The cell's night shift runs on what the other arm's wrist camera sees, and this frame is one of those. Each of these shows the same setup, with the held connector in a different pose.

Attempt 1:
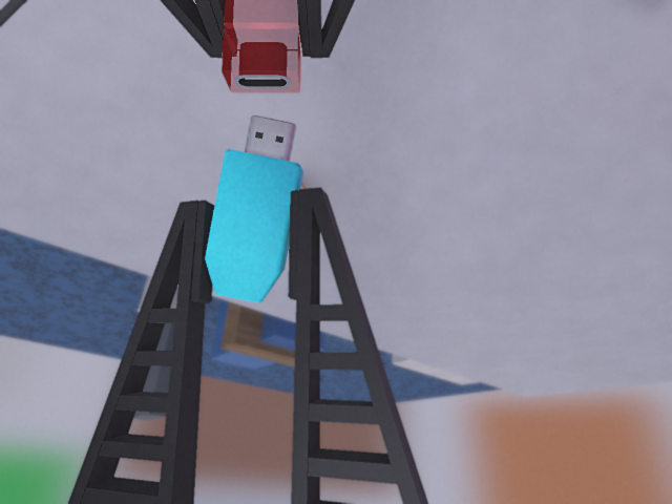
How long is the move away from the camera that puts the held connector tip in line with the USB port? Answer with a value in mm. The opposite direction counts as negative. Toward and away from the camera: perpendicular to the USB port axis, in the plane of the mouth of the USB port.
+1.4

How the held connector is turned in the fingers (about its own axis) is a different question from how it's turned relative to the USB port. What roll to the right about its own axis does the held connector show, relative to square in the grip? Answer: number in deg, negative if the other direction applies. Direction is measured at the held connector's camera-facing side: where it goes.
+16
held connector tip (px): [274, 120]
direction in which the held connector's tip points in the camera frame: [0.20, -0.98, -0.06]

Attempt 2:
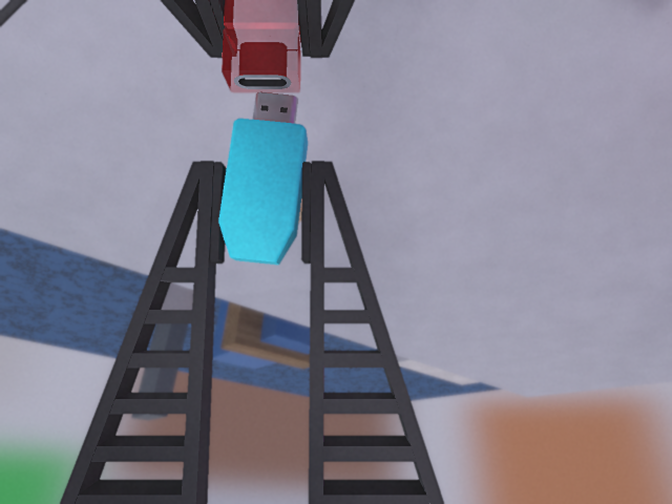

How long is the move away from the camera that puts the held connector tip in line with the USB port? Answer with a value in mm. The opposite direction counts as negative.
-3.7

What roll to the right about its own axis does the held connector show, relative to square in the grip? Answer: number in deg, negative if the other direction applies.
0
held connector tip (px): [277, 96]
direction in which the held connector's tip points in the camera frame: [0.10, -0.98, 0.15]

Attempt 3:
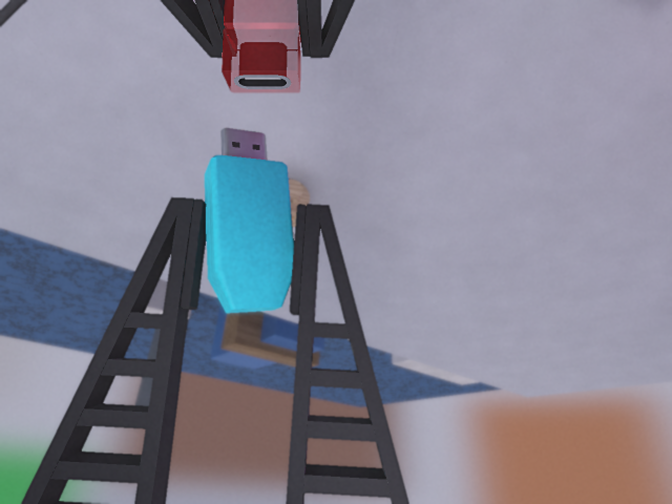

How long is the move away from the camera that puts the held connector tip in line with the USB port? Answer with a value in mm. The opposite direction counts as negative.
-1.7

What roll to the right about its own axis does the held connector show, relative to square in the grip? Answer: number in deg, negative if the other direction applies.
+26
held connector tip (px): [243, 132]
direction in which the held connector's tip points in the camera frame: [-0.11, -0.97, 0.24]

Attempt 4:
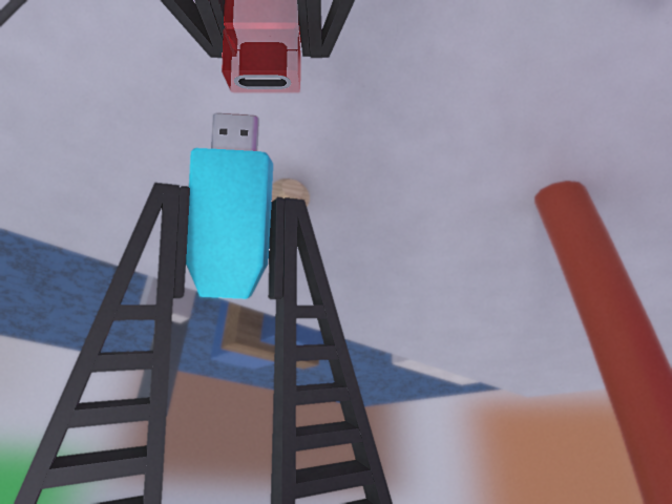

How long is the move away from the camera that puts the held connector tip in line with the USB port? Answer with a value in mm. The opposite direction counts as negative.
0.0

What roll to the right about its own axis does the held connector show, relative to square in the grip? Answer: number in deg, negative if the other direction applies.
-23
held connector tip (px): [236, 115]
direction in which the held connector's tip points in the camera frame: [0.05, -1.00, 0.00]

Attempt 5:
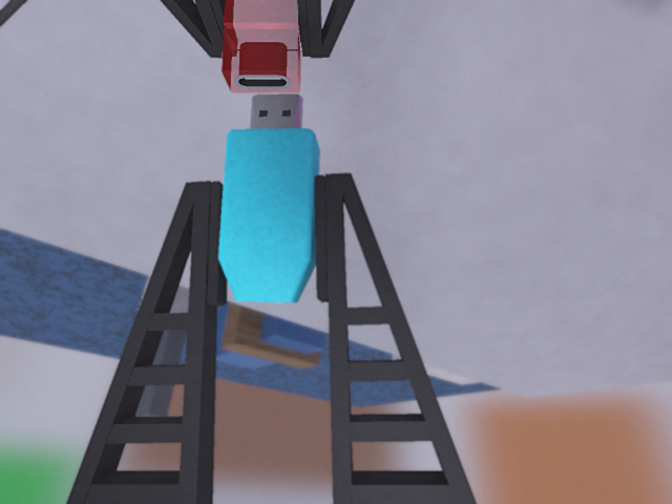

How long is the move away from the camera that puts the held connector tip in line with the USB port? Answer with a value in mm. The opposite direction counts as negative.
+9.5

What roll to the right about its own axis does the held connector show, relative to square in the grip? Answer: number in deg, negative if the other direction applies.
0
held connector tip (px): [277, 97]
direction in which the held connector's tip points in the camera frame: [0.03, -0.99, 0.15]

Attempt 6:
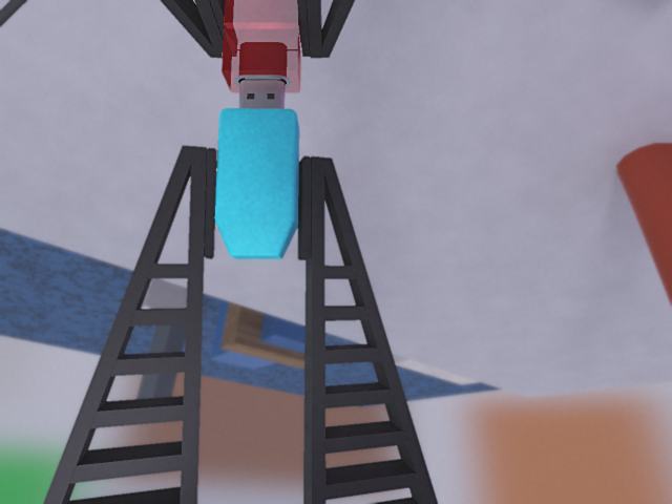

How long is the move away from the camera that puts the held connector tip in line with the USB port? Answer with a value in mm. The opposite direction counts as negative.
0.0

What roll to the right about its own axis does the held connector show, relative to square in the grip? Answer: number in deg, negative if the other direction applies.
-16
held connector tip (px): [262, 82]
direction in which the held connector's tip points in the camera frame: [0.01, -0.99, 0.15]

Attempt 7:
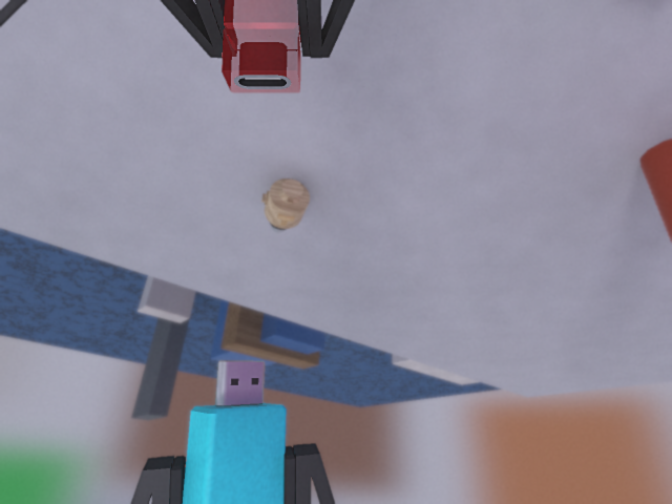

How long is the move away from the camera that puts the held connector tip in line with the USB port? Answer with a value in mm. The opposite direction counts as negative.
-0.4
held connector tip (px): [242, 360]
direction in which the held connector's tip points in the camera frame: [0.00, -0.96, 0.29]

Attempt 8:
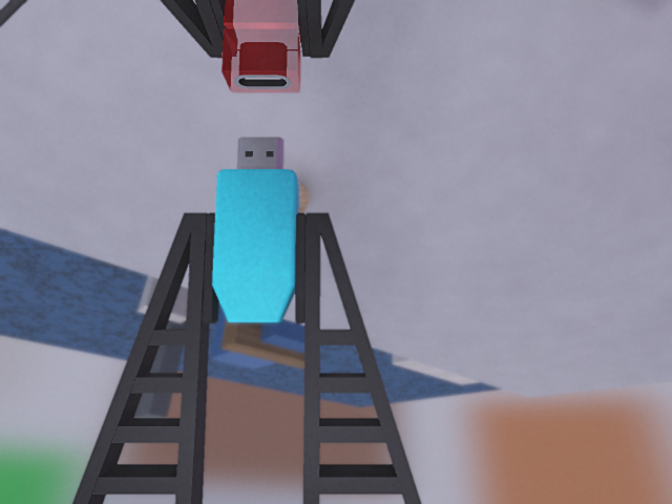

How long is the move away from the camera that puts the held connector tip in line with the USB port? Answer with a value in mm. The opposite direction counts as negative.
0.0

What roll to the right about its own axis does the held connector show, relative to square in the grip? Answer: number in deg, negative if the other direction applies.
0
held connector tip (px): [261, 139]
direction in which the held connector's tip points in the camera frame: [0.00, -0.99, 0.15]
